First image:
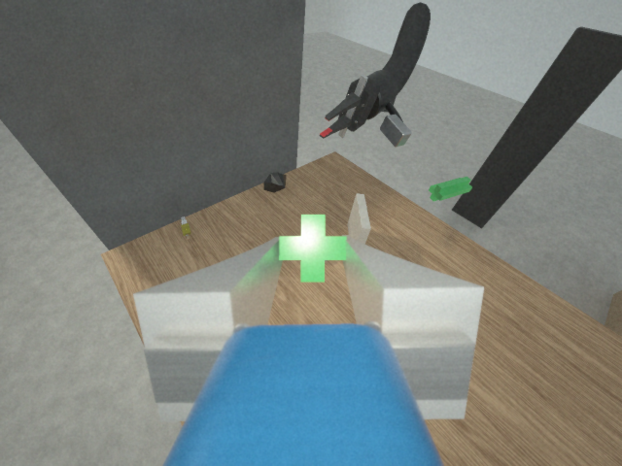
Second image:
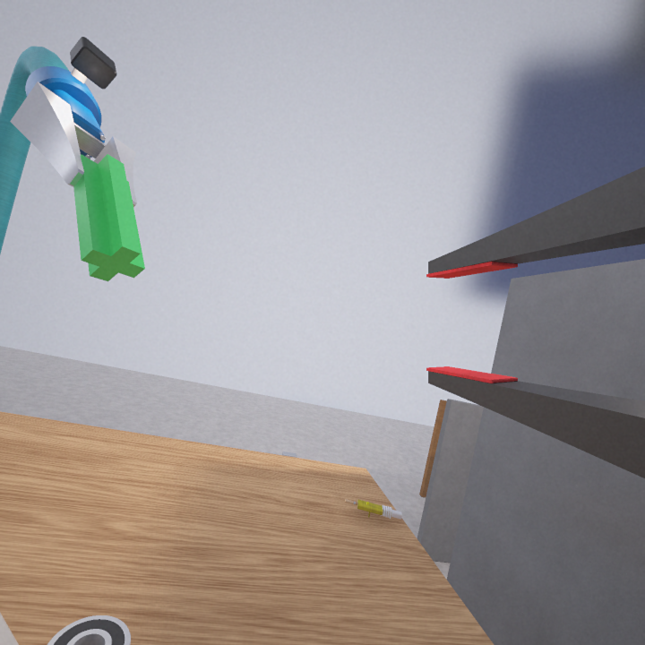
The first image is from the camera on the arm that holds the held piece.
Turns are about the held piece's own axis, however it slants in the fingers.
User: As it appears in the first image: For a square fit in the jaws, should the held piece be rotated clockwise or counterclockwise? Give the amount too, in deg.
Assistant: Counterclockwise, 2 degrees
